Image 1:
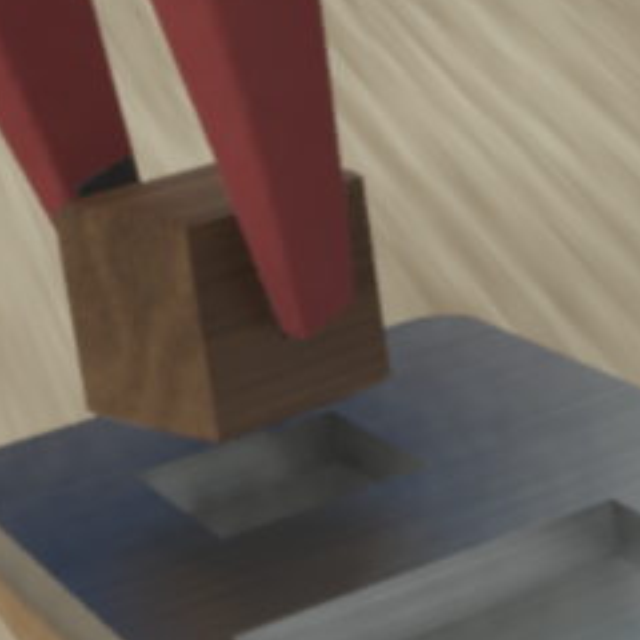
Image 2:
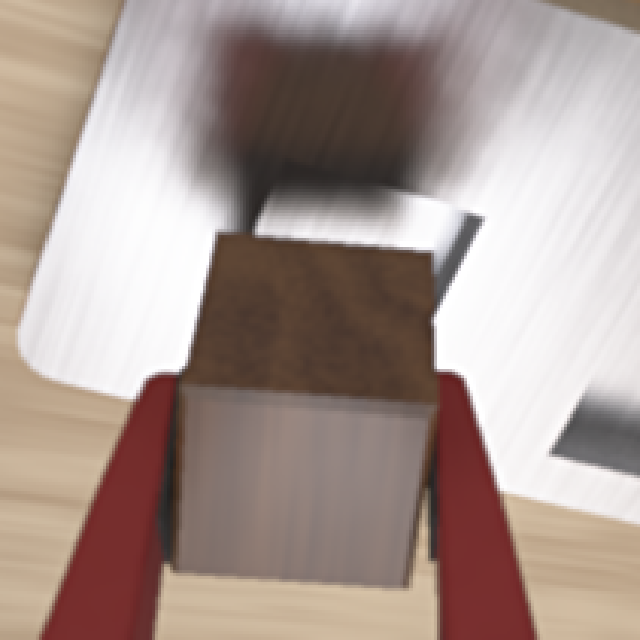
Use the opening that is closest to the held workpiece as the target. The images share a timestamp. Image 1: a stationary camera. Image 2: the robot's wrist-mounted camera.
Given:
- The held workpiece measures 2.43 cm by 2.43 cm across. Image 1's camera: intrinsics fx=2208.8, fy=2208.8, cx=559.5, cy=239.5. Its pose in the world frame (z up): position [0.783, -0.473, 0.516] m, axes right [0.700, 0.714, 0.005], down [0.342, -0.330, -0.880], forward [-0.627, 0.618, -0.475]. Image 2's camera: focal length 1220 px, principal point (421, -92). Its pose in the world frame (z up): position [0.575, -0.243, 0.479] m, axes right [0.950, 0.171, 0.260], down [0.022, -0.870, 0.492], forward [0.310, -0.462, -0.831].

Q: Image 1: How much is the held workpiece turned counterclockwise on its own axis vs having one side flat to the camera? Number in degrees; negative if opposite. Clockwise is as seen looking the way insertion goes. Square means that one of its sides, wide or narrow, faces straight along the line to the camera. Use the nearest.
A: 36
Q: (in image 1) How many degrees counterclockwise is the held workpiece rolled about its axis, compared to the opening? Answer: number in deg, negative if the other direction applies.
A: 15
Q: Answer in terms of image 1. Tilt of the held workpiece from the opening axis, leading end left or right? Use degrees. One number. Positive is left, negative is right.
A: 1
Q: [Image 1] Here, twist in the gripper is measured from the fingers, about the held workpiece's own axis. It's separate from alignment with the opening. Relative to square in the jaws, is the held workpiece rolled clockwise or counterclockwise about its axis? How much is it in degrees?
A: Clockwise, 5°
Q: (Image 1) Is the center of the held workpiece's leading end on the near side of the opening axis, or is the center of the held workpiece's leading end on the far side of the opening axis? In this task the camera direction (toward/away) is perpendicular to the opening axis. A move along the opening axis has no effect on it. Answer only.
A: Far side
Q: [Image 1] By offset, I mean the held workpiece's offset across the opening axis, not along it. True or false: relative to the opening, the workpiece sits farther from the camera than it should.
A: True
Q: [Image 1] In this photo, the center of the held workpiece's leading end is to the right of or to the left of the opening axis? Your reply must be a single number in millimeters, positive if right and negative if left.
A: -3.1
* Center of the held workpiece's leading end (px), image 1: (239, 400)
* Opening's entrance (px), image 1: (280, 469)
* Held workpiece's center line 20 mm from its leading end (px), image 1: (213, 228)
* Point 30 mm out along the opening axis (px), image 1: (235, 215)
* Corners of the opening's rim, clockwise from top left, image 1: (133, 474), (331, 410), (431, 465), (221, 538)
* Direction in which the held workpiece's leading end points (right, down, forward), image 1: [0.11, 0.97, 0.23]
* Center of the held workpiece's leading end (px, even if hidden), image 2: (316, 321)
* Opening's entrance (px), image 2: (351, 267)
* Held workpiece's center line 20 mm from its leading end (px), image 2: (302, 460)
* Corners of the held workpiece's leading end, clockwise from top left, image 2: (223, 232), (425, 250), (403, 404), (213, 389)
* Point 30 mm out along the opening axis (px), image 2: (346, 478)
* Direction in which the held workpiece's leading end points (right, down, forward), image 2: [-0.01, -0.38, 0.92]
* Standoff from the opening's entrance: 8.1 mm
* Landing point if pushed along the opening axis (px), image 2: (319, 272)
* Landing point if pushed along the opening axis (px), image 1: (251, 467)
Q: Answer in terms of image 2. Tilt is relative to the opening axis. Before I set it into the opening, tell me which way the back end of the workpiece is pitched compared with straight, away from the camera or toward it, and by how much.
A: Toward the camera by 3°
